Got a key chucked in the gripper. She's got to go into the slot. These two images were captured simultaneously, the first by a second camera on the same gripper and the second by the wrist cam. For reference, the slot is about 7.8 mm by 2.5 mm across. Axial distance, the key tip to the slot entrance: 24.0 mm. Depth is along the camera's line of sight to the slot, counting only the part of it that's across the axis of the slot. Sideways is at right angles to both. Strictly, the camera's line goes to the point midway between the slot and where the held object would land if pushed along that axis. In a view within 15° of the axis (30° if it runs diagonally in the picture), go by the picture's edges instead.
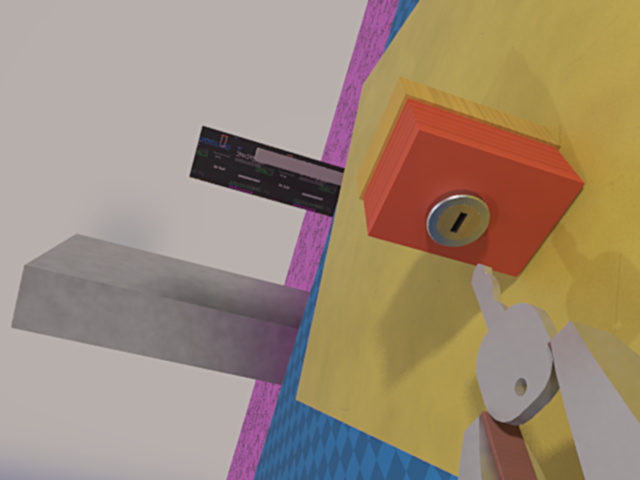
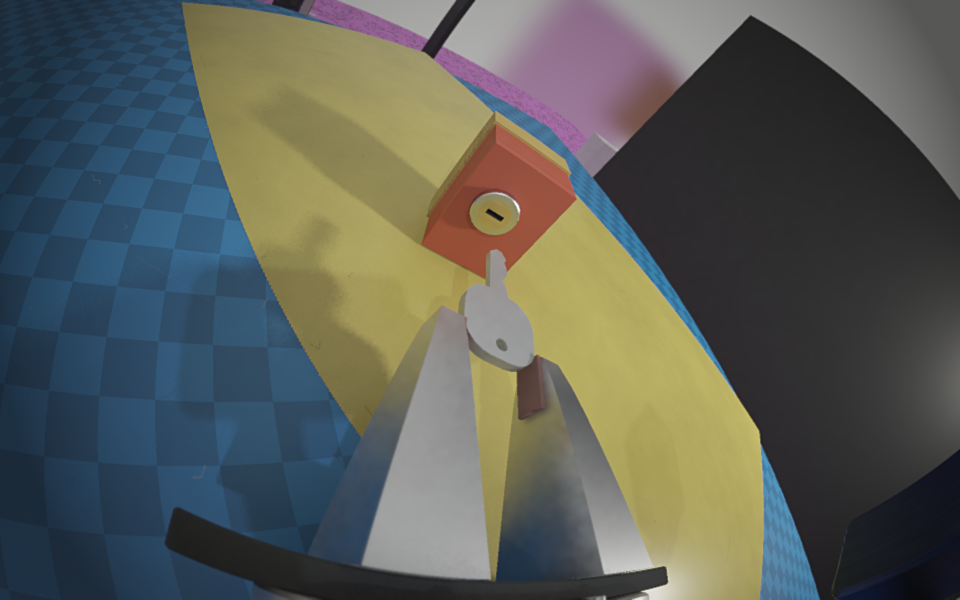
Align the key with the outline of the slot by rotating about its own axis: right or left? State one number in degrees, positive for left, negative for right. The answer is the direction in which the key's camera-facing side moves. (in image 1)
3
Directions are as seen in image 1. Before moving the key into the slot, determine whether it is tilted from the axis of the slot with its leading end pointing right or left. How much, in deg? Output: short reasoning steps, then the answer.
Leading end at (479, 267)
30 mm back along its center line: (511, 349)
If it were straight, that would be at (511, 349)
The difference has a component of 0.0 px left
At about 4.44 px/mm, that's 0.0 / 4.44 = 0.0 mm
Its rear end leans asin(0.0 / 30) = 0° that way
Answer: 0 degrees
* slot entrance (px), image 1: (458, 222)
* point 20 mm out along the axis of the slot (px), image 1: (473, 261)
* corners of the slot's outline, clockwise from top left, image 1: (460, 211), (467, 213), (456, 233), (449, 231)
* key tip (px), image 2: (497, 253)
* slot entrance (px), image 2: (494, 215)
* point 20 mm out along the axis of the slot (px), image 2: (494, 244)
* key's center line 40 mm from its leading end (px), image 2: (497, 343)
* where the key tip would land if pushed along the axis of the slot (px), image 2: (497, 217)
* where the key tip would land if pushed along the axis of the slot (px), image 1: (461, 219)
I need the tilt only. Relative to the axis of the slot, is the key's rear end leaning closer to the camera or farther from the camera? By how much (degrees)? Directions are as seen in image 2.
0 degrees
